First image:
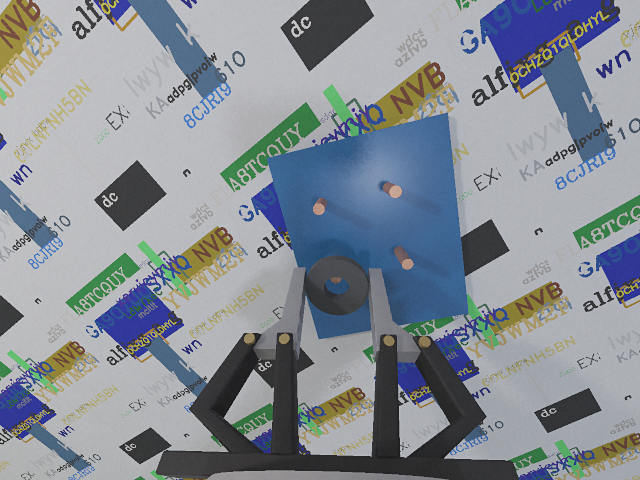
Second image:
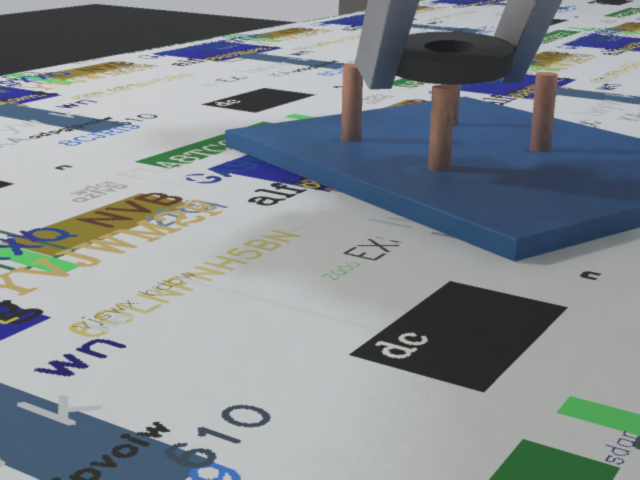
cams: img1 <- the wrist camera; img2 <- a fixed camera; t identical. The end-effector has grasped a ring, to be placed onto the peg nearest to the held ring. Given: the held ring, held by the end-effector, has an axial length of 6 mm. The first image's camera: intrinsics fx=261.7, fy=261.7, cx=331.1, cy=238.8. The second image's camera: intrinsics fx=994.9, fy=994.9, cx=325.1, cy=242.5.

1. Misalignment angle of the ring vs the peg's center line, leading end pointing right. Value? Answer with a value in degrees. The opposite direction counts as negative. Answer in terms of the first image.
+3

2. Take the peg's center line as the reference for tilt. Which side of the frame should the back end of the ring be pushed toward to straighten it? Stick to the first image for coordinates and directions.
Right

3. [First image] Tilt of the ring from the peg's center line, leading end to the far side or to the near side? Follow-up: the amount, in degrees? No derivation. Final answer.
Near side, 5°

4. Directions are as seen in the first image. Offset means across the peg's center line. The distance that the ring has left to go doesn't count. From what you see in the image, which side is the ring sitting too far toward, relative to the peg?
The right

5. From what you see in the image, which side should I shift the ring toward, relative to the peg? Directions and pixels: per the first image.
The left
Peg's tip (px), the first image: (335, 278)
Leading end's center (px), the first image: (337, 283)
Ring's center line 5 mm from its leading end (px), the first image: (336, 287)
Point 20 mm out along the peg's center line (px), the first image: (334, 295)
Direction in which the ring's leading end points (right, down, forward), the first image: [0.10, -0.36, 0.93]
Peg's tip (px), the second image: (443, 86)
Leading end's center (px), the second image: (448, 67)
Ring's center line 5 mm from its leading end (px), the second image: (449, 49)
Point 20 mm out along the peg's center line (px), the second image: (447, 12)
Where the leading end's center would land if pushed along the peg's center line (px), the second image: (447, 87)
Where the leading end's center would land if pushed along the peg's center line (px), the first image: (337, 279)

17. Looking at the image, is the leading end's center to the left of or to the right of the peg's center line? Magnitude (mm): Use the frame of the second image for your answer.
Right, 1.1 mm

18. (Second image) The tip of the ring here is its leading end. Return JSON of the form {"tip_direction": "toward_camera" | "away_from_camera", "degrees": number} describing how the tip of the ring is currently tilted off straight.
{"tip_direction": "away_from_camera", "degrees": 6}

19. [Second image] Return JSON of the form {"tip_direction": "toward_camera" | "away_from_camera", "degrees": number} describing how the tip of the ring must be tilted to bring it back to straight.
{"tip_direction": "toward_camera", "degrees": 6}
